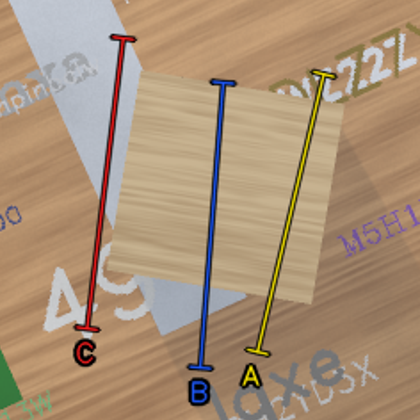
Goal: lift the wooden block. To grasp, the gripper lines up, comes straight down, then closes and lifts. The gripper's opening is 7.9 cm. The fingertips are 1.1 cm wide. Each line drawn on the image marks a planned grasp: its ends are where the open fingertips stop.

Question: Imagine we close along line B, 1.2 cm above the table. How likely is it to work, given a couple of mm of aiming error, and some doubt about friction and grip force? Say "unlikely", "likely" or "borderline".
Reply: likely
